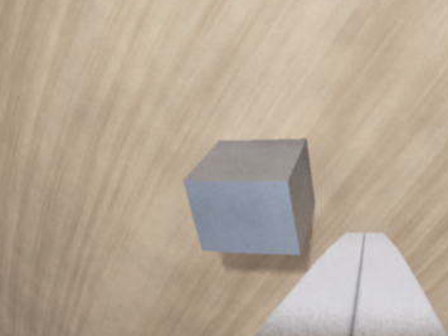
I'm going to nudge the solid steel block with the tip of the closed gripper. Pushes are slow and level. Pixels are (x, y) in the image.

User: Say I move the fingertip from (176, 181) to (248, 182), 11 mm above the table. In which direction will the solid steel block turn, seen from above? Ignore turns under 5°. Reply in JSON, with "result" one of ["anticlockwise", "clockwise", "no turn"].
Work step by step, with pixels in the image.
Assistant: In the image, it goes mostly right.
The center of mass is at (255, 193). Projected to the push's height, it's at (261, 182).
The push's line passes through the center of mass.
Pushing right, through the center of mass, slides it with almost no turn.
Answer: {"result": "no turn"}
